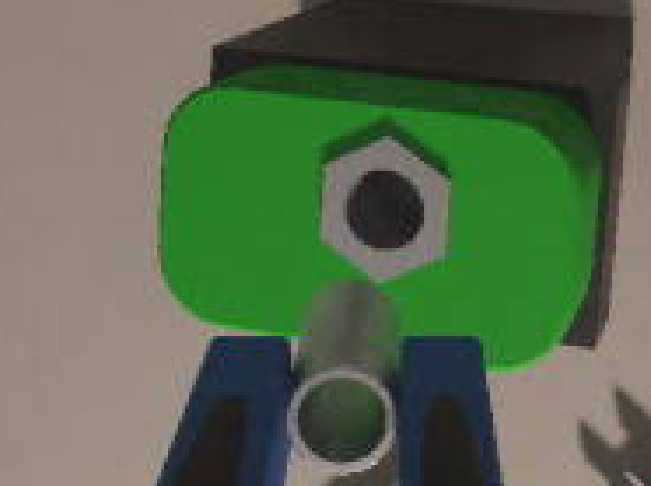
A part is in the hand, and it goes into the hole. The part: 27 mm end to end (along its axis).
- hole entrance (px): (383, 210)
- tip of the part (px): (351, 325)
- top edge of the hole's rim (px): (383, 169)
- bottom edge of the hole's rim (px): (383, 250)
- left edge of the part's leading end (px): (303, 326)
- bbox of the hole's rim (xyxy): [344, 169, 423, 250]
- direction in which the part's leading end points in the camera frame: [0.00, -0.17, 0.99]
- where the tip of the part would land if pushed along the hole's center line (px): (438, 238)
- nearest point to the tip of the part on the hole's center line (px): (284, 289)
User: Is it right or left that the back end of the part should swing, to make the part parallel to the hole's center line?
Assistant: left
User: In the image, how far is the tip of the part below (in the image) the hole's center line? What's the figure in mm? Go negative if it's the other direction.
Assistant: 3.8
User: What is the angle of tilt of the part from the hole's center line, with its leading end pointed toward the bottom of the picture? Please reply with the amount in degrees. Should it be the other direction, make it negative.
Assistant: -2.4
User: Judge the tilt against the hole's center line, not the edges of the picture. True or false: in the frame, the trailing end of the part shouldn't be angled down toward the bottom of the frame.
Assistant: True
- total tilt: 15.6 deg
